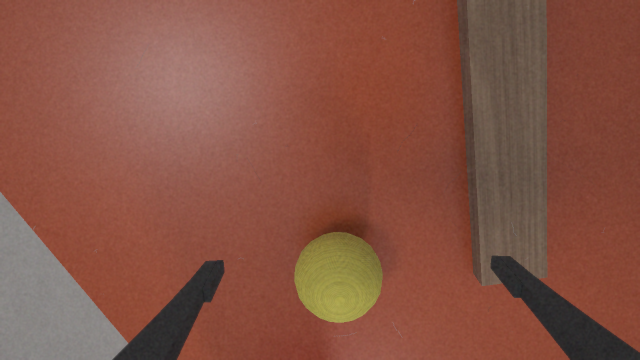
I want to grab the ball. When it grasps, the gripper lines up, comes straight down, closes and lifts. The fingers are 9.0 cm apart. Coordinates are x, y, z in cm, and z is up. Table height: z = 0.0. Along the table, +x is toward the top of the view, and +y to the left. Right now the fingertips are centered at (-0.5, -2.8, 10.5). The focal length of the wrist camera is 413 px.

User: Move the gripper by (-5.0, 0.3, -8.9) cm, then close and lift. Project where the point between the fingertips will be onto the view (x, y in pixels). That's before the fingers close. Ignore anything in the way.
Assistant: (338, 267)

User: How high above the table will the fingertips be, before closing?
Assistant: 1.7 cm

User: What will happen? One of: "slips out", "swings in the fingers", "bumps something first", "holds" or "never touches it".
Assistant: holds

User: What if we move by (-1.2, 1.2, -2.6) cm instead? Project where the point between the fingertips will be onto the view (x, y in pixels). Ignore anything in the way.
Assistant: (321, 259)
